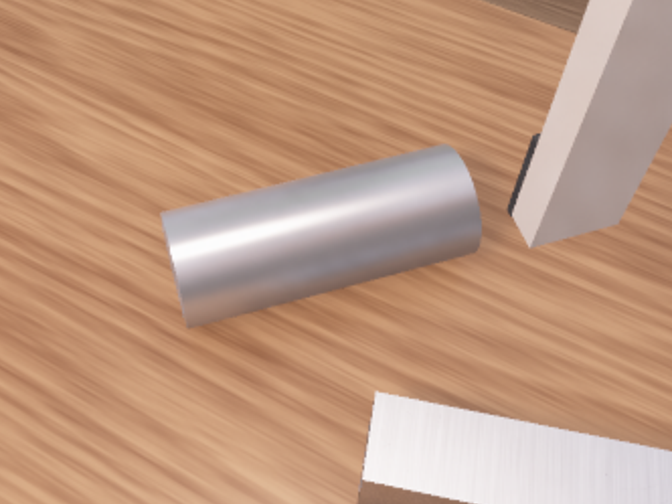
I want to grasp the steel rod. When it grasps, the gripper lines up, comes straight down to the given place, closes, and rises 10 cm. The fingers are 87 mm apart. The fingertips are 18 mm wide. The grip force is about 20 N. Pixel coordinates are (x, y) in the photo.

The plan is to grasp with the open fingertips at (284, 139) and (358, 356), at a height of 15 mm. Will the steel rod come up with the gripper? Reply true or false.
true
